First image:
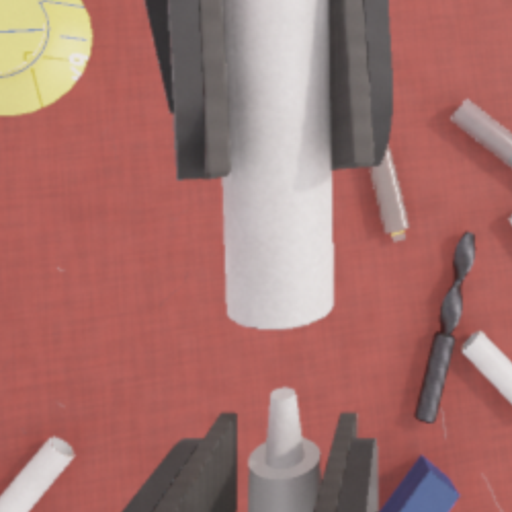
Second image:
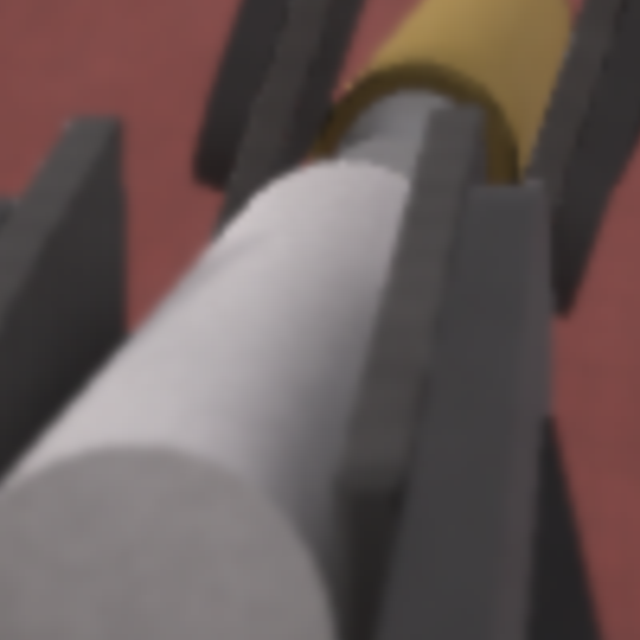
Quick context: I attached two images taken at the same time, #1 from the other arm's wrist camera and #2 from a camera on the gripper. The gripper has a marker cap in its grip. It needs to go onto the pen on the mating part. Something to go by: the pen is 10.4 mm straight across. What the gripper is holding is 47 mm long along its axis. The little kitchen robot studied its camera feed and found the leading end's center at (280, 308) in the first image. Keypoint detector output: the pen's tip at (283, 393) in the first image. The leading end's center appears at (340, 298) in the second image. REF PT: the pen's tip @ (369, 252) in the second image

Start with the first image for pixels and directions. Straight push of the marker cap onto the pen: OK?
Yes. It's lined up and straight, so guide it straight on.
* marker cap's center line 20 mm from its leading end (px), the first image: (277, 154)
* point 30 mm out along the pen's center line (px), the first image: (277, 169)
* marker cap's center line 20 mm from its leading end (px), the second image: (273, 414)
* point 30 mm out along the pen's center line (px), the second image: (279, 409)
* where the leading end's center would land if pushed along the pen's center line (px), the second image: (370, 246)
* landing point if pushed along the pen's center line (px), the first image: (283, 395)
